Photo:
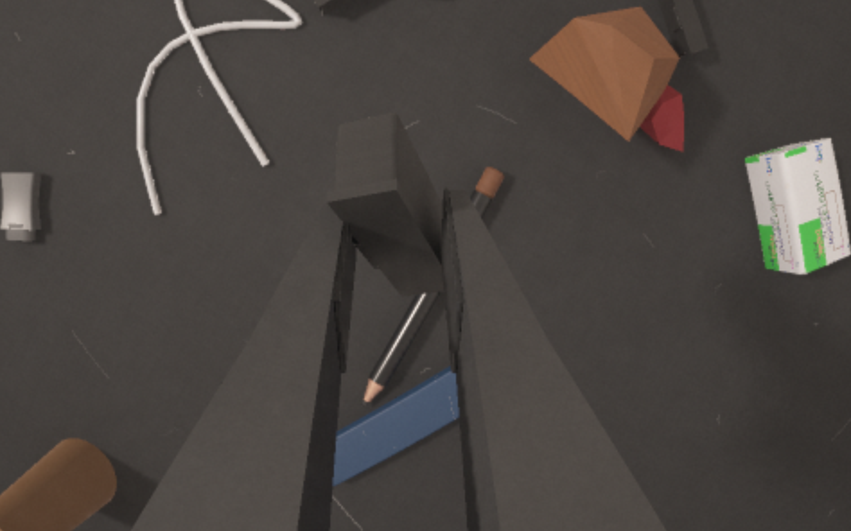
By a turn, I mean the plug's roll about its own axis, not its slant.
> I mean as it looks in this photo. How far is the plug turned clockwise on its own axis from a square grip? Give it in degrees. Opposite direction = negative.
-18
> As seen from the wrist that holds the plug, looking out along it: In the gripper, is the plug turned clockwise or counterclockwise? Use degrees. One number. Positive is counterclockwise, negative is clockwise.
18
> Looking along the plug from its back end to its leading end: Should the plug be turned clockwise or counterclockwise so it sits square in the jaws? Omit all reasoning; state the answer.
clockwise
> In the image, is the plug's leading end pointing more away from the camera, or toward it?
away
